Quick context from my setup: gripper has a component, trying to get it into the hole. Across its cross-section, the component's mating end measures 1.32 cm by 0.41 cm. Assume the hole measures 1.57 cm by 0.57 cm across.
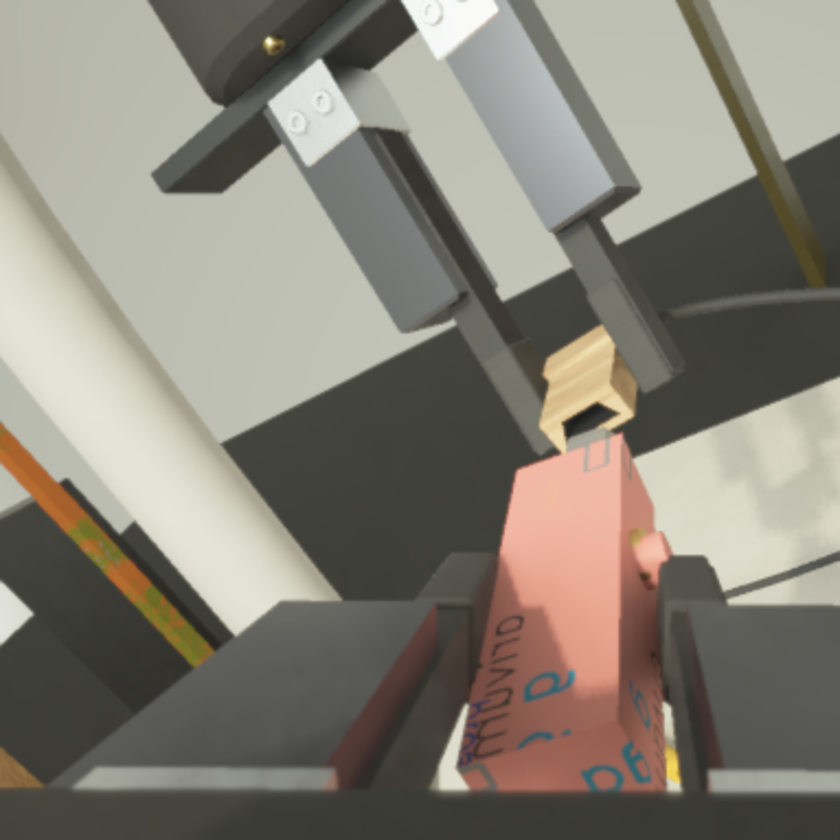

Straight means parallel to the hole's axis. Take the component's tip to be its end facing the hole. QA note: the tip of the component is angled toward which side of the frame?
Left
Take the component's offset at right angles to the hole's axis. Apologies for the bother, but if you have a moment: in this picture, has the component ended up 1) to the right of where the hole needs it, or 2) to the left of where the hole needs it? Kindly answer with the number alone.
1
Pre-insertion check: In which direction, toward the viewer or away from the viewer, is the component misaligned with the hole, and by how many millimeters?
Toward the viewer, 1.7 mm
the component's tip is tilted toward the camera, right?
no
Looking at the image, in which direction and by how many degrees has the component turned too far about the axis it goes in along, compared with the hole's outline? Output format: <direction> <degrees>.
clockwise 13.1
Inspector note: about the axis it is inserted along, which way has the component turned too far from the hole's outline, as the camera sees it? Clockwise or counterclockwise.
clockwise
